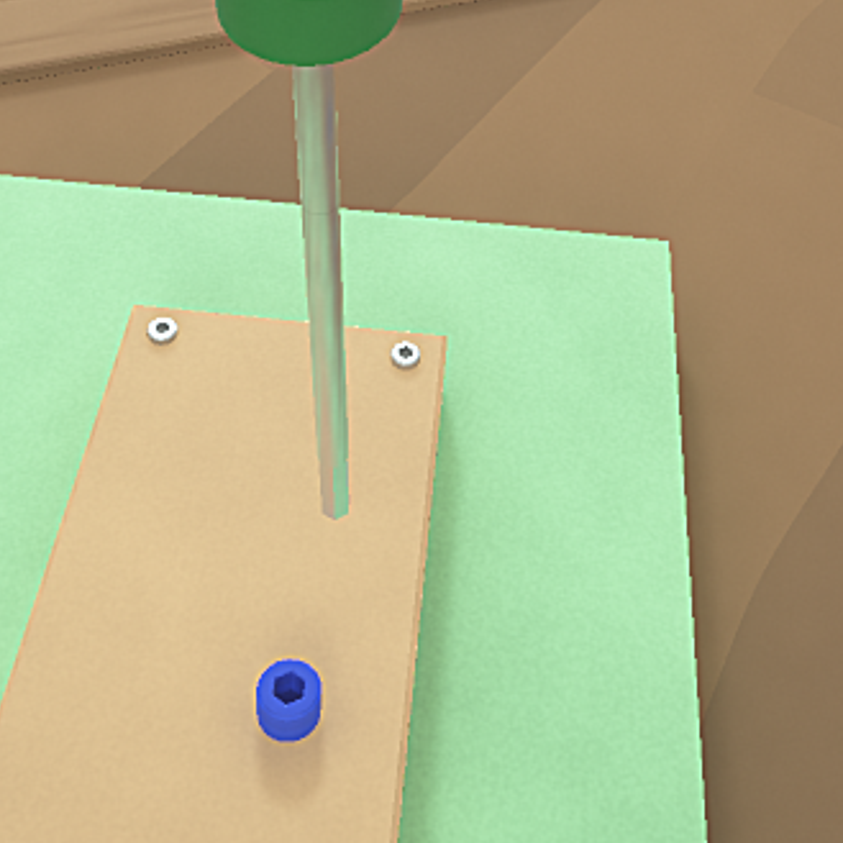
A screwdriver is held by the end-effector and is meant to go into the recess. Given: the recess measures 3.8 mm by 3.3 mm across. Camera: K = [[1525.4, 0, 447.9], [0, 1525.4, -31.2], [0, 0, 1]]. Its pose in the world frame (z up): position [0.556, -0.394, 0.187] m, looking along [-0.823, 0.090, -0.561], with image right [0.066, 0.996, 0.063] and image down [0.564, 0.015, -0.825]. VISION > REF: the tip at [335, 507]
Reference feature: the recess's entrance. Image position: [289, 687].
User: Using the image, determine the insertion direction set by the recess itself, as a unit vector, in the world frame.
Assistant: [0.00, 0.00, -1.00]
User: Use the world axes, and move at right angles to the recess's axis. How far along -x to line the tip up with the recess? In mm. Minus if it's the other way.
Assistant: -1.4
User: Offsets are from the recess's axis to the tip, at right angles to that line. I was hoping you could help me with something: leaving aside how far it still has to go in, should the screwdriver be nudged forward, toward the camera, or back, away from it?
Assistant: forward
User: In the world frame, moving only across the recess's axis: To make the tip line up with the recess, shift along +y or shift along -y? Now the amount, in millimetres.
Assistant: -y, 4.4 mm
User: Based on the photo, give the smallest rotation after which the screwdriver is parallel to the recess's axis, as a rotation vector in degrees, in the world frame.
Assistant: [-3, -8, 0]
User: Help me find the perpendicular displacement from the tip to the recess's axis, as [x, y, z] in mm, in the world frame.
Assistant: [1.4, -4.4, 0.0]
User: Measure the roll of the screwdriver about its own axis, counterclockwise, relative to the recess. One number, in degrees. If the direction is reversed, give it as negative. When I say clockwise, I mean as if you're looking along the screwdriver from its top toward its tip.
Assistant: 6
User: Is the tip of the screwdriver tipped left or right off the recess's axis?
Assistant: Right
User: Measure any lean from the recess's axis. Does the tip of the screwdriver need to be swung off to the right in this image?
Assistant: No.
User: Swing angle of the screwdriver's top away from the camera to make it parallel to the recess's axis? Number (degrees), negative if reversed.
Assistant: 8
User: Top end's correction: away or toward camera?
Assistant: away
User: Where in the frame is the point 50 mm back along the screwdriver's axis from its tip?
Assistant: [318, 176]
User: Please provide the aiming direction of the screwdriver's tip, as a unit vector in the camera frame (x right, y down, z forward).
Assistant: [-0.02, 0.74, 0.67]
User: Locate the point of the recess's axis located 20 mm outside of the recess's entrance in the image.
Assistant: [289, 575]
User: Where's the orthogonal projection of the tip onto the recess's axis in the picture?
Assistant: [290, 519]
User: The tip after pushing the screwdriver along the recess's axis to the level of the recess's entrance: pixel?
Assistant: [330, 674]
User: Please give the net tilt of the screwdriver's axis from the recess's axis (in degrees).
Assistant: 8°
